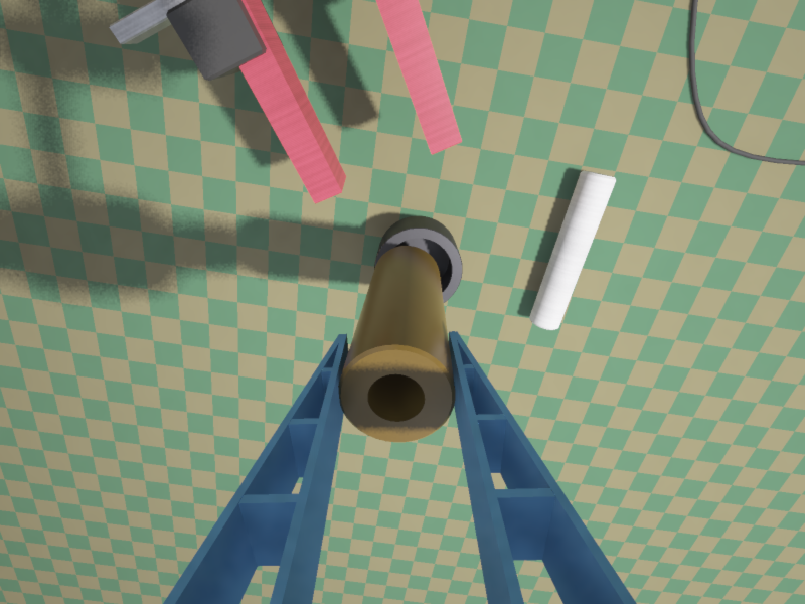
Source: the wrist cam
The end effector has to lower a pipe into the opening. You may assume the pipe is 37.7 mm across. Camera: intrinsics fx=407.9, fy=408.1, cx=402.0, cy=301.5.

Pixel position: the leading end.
(406, 277)
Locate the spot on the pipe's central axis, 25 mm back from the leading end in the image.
(405, 293)
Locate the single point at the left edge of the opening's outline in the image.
(384, 271)
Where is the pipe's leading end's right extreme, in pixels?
(439, 277)
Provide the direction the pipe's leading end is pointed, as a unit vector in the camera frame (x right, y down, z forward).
[0.04, -0.39, 0.92]
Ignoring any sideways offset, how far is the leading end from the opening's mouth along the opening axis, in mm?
1.8 mm
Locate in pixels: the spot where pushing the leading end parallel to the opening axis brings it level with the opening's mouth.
(406, 276)
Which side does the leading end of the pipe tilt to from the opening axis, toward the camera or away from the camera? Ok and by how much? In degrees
0°
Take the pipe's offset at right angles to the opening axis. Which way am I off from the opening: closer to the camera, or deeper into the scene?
Deeper into the scene.
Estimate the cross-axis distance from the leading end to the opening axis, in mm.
7.3
